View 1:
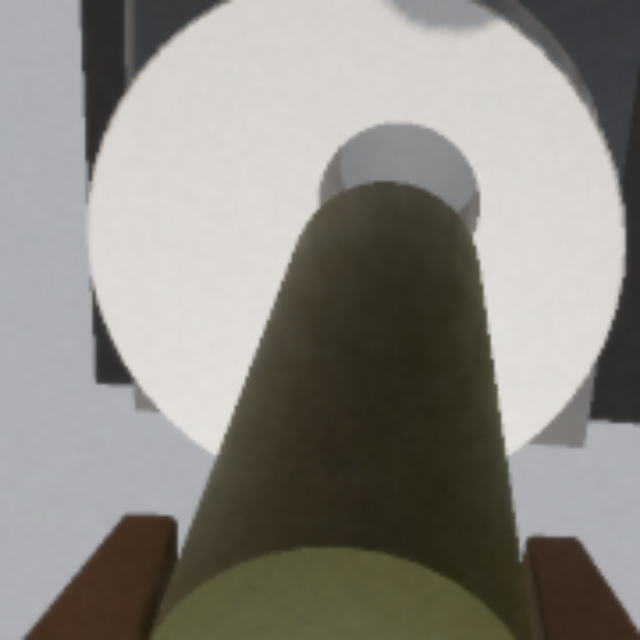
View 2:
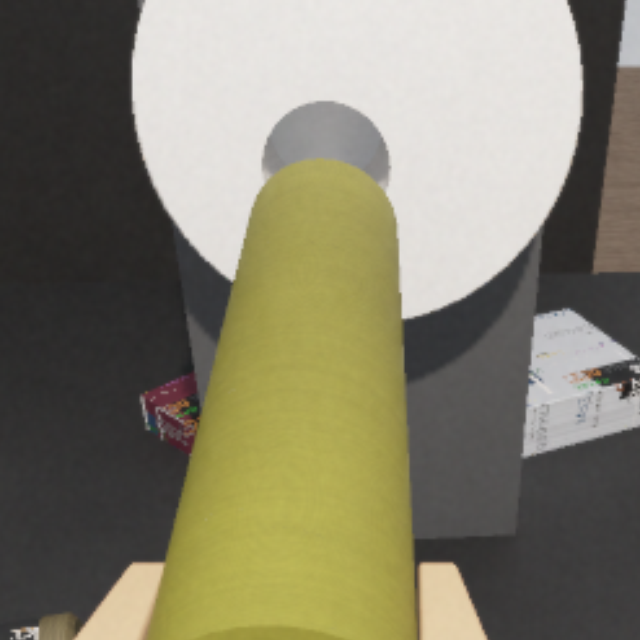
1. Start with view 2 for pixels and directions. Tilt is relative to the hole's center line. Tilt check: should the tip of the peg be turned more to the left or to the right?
left
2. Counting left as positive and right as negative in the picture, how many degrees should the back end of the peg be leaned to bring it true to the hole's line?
-2.5°
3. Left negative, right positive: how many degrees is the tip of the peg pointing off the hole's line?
2.5°
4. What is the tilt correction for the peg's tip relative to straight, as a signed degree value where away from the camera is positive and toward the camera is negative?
+2.4°
